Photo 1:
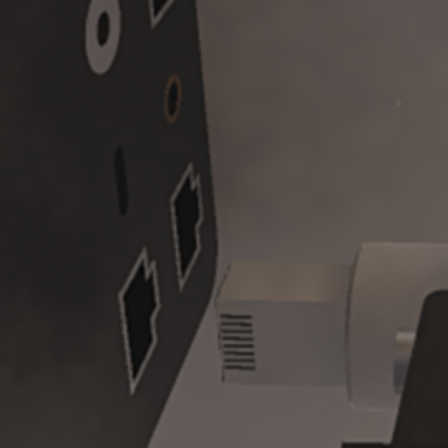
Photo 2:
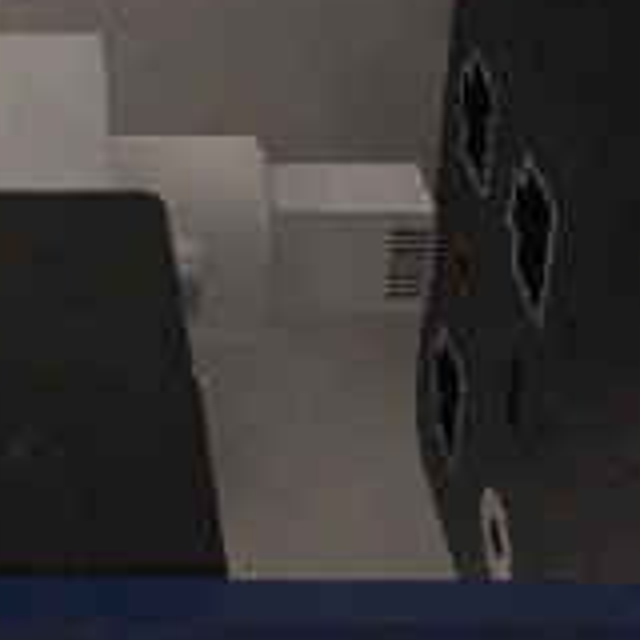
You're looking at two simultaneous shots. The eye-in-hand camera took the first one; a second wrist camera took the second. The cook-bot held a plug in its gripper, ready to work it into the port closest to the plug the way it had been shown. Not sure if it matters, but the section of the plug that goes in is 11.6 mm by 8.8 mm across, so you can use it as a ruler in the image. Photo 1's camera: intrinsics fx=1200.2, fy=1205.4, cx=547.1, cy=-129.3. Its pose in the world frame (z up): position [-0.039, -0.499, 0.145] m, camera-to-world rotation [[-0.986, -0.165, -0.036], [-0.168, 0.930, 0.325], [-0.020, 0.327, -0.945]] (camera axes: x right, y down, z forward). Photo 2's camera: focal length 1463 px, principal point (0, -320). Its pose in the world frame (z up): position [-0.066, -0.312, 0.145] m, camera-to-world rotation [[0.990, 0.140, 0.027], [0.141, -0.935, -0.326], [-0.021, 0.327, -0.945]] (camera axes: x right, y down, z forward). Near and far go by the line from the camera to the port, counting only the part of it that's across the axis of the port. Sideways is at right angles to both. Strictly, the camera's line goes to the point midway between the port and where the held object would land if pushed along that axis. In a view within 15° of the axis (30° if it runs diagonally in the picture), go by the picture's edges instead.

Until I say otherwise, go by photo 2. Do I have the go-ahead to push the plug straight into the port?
Yes. It's lined up and straight, so slide it straight in.
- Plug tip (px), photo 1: (226, 321)
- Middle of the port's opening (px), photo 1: (138, 319)
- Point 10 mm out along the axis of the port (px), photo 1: (224, 321)
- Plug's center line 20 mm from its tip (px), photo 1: (399, 326)
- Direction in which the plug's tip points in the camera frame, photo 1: [-1.00, -0.02, 0.01]
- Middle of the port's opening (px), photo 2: (534, 239)
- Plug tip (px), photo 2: (423, 239)
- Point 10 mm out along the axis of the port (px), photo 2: (426, 239)
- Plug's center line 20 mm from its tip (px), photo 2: (209, 238)
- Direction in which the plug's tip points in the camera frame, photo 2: [1.00, 0.00, -0.02]
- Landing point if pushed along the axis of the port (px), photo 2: (534, 239)
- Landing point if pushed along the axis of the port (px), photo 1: (138, 319)
